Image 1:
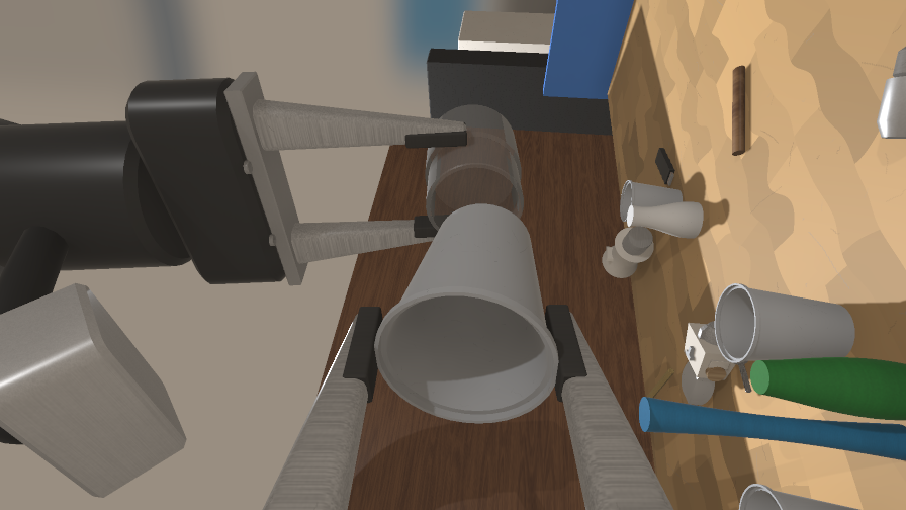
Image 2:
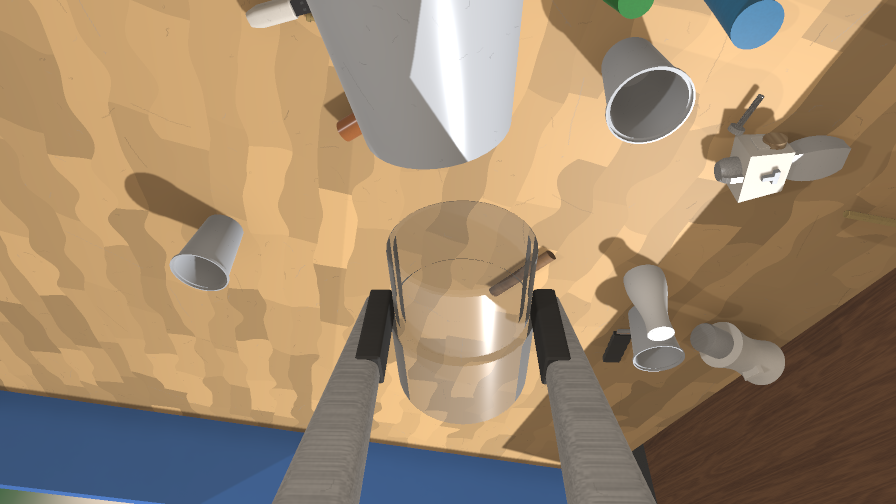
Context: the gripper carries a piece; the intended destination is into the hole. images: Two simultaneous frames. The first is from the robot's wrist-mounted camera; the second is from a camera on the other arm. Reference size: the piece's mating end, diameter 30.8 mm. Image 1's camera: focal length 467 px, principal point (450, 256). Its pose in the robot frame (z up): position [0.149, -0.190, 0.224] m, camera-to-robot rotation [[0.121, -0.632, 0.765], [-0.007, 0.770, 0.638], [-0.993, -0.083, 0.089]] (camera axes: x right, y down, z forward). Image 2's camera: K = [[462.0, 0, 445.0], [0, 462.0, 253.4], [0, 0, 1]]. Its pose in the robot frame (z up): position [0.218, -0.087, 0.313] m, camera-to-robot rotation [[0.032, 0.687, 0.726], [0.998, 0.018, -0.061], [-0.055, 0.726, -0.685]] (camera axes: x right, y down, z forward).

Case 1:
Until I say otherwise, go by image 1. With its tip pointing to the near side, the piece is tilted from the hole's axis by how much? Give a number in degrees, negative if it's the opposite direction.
-6

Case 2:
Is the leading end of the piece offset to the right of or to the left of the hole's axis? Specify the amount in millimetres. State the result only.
right, 2 mm

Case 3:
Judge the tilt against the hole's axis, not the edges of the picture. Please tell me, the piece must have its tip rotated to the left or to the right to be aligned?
To the left.

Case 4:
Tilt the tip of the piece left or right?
Left

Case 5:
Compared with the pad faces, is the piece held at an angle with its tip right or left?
right

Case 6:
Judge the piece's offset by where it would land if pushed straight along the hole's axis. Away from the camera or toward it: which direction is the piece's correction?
Away from the camera.
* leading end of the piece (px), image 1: (483, 245)
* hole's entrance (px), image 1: (474, 207)
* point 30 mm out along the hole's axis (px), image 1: (477, 257)
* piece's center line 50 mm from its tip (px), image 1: (465, 358)
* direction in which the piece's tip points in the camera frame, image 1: [0.15, -0.56, 0.81]
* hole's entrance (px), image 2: (461, 241)
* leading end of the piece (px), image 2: (437, 123)
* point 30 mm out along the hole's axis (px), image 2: (461, 128)
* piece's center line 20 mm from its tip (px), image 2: (422, 25)
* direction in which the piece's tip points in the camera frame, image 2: [0.12, 0.67, 0.74]
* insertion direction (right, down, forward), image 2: [0.03, 0.76, 0.65]
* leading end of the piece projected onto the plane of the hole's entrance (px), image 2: (441, 237)
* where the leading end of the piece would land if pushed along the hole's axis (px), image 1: (480, 195)
